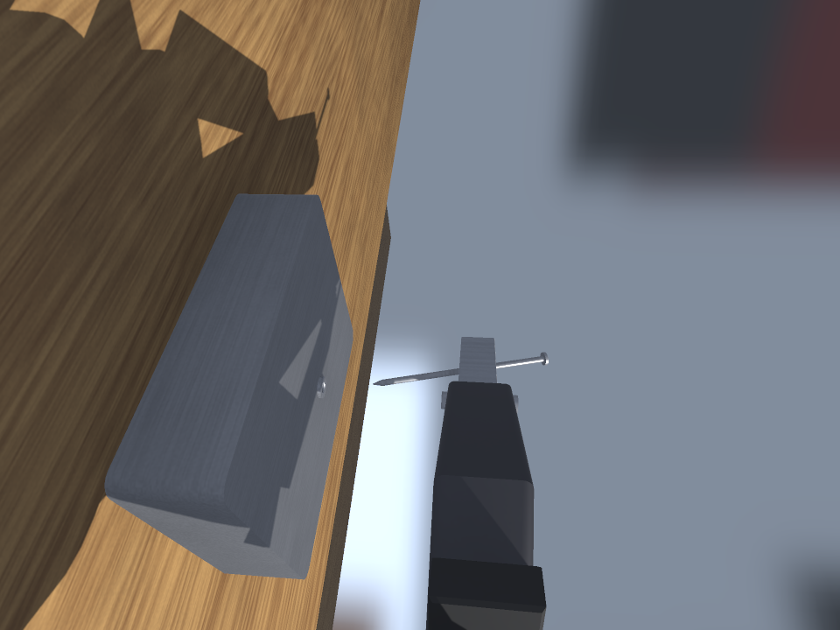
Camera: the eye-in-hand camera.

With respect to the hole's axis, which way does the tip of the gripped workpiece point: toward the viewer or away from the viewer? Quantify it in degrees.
14.8° toward

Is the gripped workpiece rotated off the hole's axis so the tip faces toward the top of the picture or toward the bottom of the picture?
Down

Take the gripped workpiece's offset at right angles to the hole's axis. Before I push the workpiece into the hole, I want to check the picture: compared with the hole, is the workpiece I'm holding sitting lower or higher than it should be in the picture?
higher

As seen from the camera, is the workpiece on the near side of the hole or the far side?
far

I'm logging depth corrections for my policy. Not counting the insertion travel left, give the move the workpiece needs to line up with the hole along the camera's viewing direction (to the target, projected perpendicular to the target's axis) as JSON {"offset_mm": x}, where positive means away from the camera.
{"offset_mm": -2.3}
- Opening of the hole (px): (323, 387)
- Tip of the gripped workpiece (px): (372, 384)
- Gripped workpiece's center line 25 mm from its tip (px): (441, 373)
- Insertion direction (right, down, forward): [-1.00, -0.03, 0.08]
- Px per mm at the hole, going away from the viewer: 0.8
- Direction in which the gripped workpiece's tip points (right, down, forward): [-0.97, 0.12, -0.20]
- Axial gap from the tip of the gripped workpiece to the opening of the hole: 16.8 mm
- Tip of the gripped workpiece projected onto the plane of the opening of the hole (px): (325, 382)
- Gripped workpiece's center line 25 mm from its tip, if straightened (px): (444, 387)
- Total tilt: 18.3°
